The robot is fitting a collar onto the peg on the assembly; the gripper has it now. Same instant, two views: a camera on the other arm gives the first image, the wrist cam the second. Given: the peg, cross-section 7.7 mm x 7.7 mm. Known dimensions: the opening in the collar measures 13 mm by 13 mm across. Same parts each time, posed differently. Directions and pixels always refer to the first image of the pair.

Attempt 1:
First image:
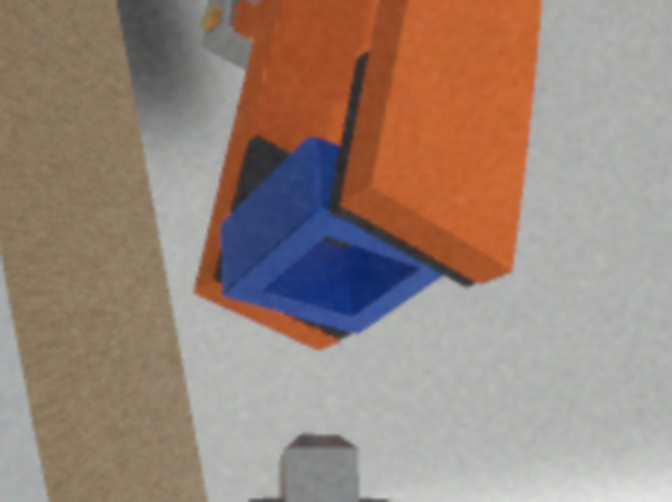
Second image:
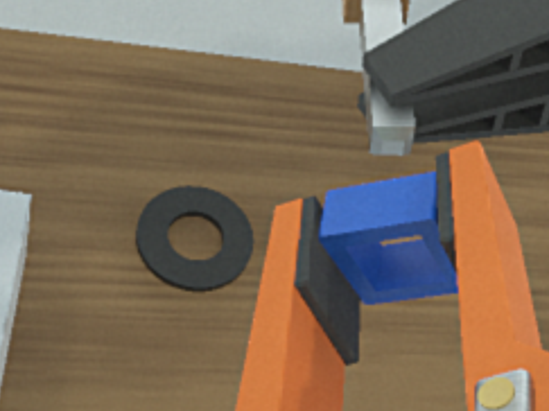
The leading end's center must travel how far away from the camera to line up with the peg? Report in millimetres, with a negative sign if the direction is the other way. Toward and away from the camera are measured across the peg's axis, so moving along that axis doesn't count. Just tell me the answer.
-0.5

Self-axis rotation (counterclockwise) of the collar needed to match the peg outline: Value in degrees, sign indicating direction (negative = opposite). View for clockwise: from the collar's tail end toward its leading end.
-28
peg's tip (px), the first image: (316, 438)

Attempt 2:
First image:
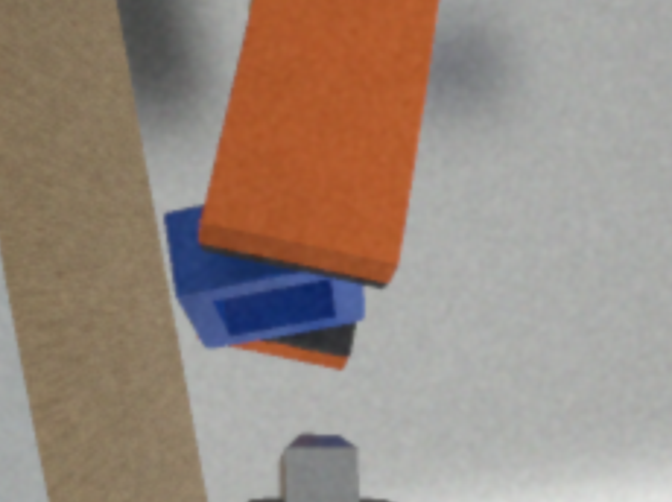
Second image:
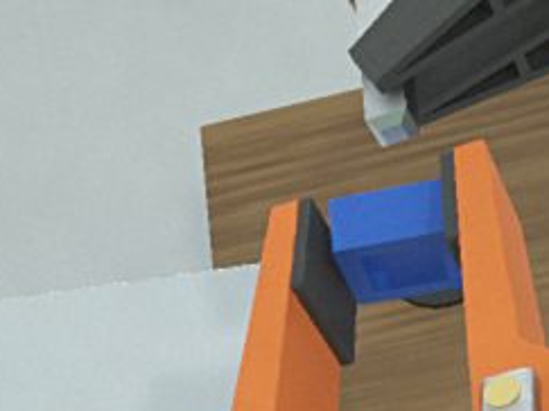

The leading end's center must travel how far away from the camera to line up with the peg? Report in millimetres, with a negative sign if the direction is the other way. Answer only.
-1.6

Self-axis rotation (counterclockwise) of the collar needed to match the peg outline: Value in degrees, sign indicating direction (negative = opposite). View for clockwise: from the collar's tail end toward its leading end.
10
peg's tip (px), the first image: (316, 438)

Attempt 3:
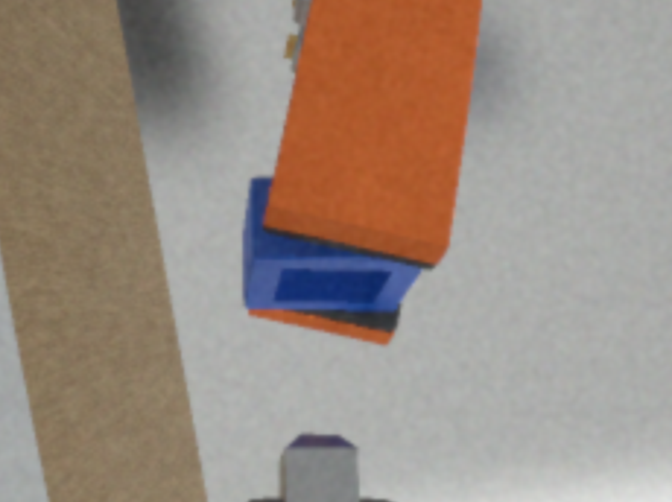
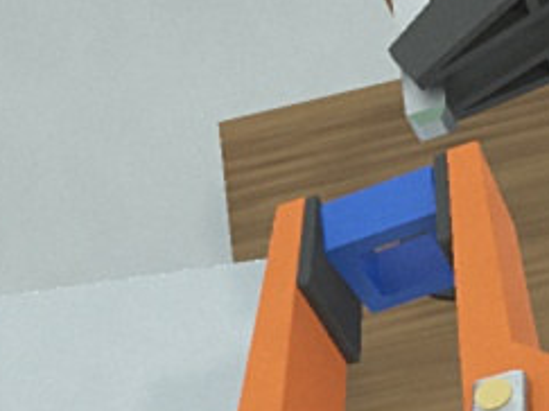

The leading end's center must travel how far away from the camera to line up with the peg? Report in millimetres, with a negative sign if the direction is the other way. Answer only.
-8.2

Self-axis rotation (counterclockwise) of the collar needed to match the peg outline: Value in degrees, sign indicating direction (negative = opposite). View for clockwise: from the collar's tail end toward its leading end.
0
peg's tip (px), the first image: (316, 438)
